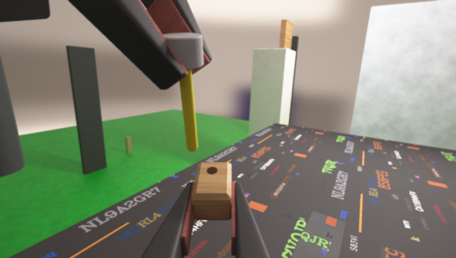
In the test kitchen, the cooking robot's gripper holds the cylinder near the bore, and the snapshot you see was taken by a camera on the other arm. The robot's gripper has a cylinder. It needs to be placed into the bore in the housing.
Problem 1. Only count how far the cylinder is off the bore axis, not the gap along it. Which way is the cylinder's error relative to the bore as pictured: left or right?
Left
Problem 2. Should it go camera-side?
Yes.
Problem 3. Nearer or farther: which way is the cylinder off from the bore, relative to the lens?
Farther
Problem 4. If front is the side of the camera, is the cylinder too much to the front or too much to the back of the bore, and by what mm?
Too much to the back, 5.1 mm.
